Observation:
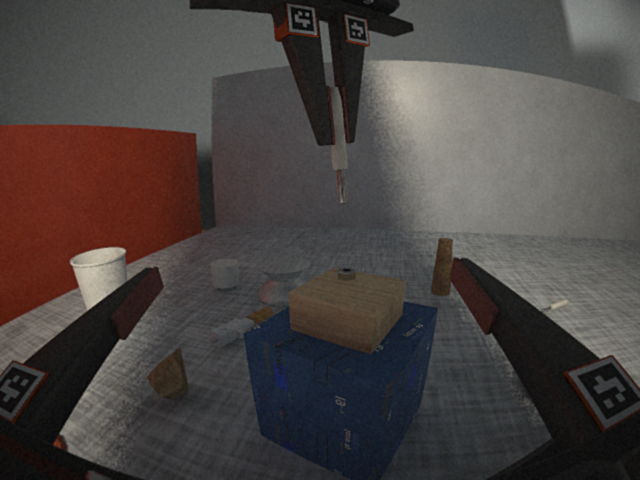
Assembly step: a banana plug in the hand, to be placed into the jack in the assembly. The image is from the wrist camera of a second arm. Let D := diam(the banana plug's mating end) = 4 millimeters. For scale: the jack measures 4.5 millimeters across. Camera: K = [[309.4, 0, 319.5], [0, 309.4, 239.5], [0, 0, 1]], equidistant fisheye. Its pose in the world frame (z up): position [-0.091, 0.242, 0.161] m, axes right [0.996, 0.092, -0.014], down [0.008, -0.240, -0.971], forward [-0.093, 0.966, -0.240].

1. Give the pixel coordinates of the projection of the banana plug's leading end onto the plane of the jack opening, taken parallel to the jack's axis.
(343, 270)
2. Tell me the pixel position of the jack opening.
(346, 270)
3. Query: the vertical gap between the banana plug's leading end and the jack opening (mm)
36 mm
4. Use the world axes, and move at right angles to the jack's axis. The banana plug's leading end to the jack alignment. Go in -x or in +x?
+x
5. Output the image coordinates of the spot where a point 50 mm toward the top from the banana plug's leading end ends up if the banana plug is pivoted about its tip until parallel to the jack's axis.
(342, 106)
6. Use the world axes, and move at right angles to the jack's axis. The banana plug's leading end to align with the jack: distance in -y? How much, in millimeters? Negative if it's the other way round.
0
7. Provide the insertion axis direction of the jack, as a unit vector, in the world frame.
[0.00, 0.00, -1.00]
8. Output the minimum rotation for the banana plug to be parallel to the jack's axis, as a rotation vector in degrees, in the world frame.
[-5, 4, 0]
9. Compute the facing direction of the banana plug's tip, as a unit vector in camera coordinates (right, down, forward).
[0.10, 0.95, 0.31]
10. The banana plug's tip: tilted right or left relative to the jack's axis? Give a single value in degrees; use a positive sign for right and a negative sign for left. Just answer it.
4
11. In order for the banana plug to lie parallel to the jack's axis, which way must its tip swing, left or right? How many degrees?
left, 4°
